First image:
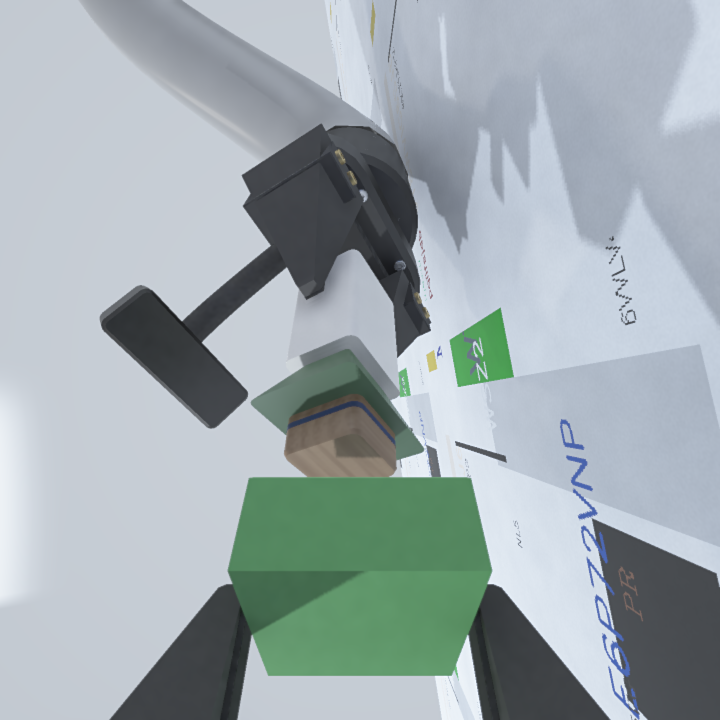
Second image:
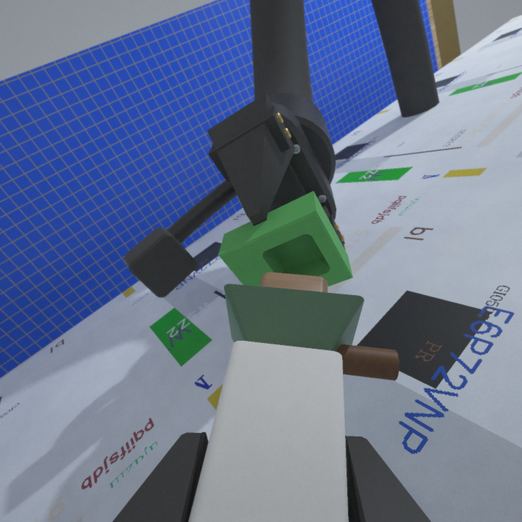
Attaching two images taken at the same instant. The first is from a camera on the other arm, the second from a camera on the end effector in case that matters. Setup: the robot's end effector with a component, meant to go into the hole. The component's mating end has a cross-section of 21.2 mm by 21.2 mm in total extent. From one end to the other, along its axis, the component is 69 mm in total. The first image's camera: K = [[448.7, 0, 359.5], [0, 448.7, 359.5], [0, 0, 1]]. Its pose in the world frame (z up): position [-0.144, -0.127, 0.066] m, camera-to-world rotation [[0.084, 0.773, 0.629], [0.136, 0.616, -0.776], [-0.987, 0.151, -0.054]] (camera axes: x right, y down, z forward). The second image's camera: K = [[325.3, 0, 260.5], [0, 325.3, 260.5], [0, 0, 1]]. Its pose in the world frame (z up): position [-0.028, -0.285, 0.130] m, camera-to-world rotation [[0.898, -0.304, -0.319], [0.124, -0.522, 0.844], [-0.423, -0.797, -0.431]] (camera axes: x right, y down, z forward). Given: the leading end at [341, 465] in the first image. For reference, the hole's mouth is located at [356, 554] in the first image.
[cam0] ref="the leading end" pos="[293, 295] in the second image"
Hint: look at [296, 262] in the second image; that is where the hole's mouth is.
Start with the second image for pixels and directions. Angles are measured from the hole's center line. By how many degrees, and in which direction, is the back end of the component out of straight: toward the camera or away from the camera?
2.9°, away from the camera

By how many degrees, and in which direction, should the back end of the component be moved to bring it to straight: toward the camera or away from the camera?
2.9°, toward the camera

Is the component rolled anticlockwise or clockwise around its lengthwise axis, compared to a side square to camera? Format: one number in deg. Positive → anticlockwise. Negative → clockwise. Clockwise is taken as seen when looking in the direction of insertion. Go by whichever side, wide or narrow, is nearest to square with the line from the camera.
1.8

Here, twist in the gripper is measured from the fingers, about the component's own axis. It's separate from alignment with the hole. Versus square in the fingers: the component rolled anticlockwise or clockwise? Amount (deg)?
Anticlockwise, 0.3°

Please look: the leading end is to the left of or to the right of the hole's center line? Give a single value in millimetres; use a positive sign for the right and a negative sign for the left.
-1

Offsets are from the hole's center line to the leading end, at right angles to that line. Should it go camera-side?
No.

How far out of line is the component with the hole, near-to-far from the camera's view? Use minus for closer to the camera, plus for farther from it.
-3 mm

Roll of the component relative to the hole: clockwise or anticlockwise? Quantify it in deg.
Clockwise, 29.4°

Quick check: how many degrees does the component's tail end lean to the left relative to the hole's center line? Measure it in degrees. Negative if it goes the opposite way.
5.2
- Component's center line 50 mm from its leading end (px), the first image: [346, 328]
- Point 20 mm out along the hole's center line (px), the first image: [356, 472]
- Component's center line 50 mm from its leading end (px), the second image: [276, 457]
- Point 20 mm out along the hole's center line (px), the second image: [297, 297]
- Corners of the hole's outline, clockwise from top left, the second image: [259, 253], [309, 231], [332, 270], [285, 288]
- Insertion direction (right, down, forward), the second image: [0.06, -0.63, 0.78]
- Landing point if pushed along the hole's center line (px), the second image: [292, 255]
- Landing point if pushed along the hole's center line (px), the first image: [337, 555]

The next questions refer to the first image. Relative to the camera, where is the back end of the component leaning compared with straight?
Toward the camera
